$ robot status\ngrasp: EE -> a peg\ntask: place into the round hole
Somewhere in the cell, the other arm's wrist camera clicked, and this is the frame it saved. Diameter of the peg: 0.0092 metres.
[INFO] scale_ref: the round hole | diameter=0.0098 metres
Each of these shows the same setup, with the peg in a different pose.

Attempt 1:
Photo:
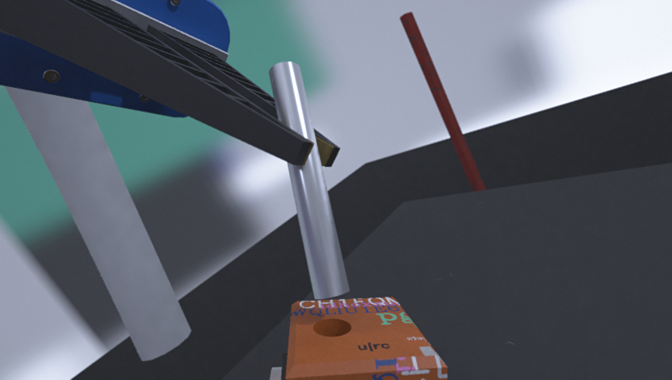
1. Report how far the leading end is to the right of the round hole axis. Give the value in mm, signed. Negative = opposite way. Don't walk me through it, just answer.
0

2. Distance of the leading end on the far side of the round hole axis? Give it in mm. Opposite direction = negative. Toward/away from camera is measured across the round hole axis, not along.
1

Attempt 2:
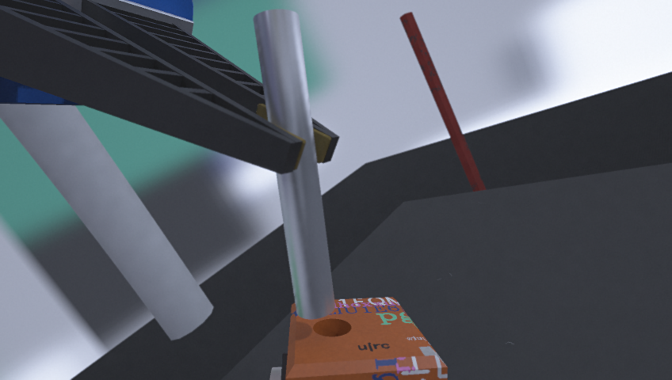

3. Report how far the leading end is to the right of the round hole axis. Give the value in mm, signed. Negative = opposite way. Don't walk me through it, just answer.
-4

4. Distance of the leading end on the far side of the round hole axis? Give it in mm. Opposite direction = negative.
-5

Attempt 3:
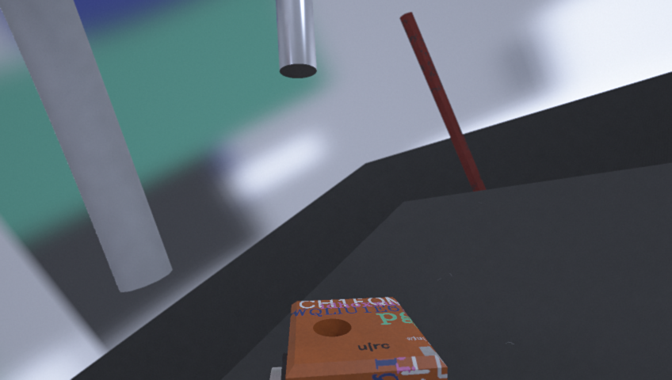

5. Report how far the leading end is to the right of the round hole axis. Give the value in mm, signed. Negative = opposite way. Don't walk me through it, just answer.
-8

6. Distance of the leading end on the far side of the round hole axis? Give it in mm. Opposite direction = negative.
1

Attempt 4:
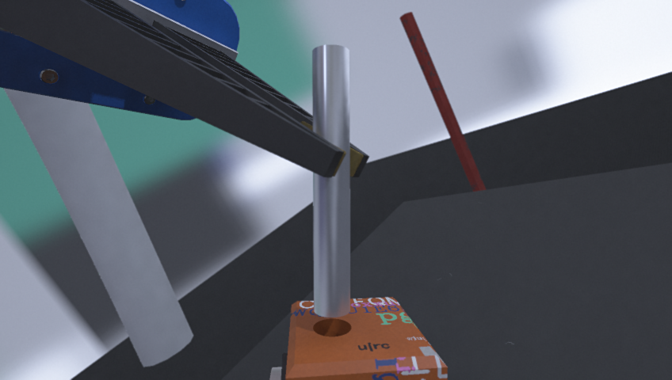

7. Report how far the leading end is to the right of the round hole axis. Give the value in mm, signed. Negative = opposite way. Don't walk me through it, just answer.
0

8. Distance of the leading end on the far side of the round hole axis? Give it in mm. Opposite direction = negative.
0

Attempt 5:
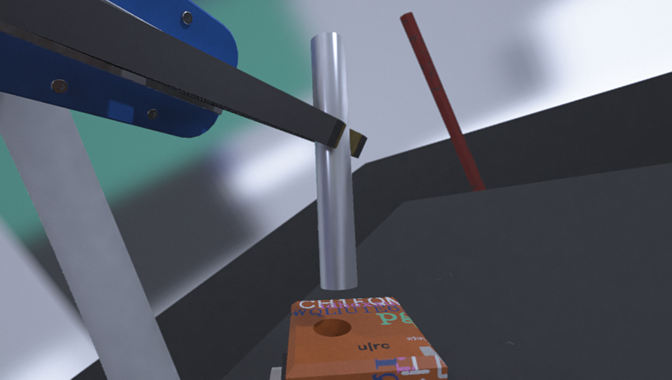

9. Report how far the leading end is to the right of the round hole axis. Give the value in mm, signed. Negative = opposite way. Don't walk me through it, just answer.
2

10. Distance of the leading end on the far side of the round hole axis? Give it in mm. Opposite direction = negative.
-1

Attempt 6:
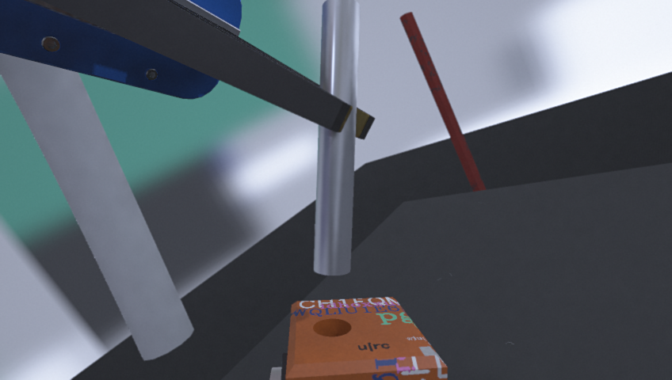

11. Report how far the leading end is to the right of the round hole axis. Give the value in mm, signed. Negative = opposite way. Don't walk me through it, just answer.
0

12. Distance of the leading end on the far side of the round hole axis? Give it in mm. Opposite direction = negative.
0

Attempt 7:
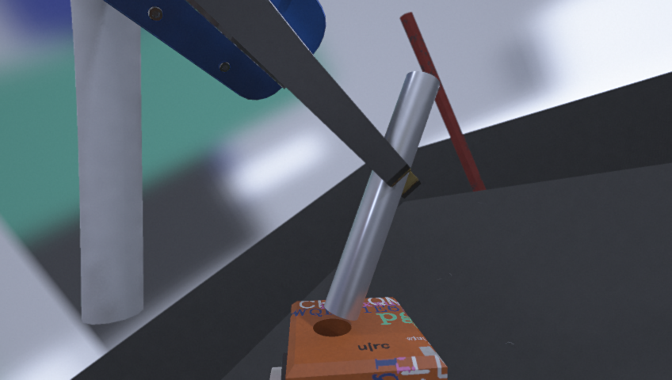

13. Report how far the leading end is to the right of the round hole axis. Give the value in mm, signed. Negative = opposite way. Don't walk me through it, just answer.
2

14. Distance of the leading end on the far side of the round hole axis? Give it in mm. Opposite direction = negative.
0
